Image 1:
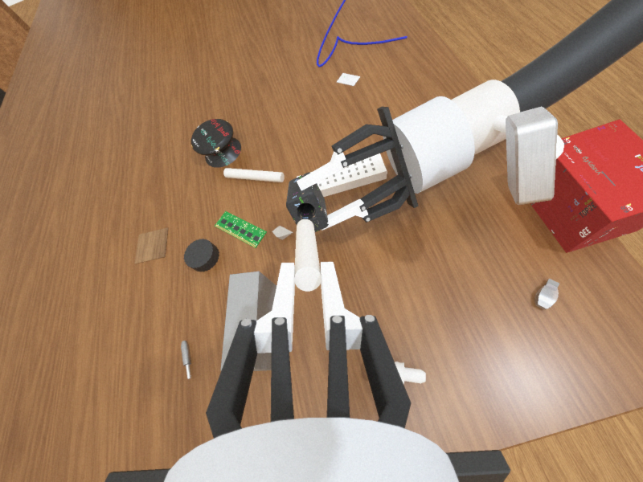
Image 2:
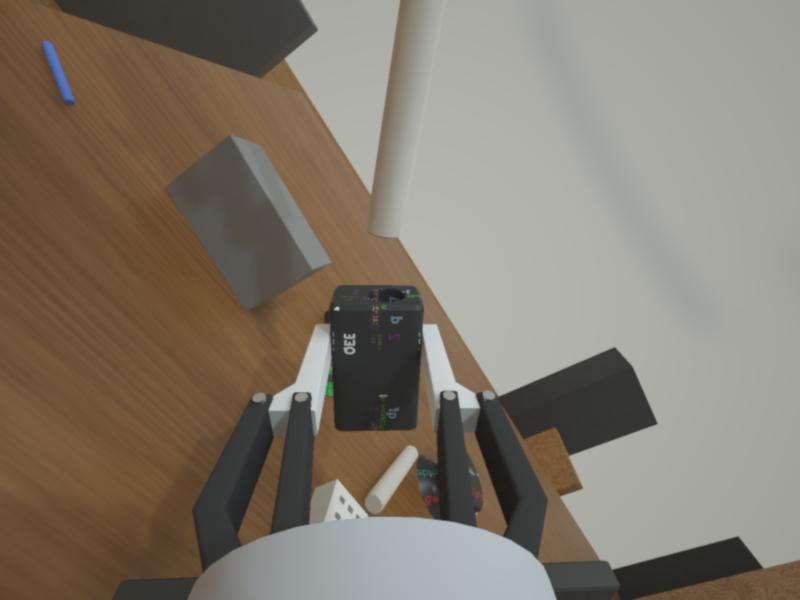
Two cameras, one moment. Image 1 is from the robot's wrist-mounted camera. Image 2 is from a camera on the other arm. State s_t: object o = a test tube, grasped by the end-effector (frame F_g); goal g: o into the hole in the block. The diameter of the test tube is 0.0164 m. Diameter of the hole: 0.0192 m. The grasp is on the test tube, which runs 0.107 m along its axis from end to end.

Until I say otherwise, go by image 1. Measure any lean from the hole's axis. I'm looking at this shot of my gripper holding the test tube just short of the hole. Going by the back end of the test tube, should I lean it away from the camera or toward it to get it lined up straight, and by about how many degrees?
Away from the camera, 10°

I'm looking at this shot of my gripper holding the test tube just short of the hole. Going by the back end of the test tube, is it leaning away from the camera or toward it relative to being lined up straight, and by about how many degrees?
Toward the camera, 10°

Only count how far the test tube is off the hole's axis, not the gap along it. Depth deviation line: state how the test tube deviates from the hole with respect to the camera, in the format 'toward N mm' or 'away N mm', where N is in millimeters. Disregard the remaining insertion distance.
away 3 mm

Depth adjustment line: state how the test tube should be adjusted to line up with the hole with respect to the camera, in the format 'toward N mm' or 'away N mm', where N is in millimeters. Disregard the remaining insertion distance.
toward 3 mm

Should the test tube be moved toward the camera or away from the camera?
toward the camera
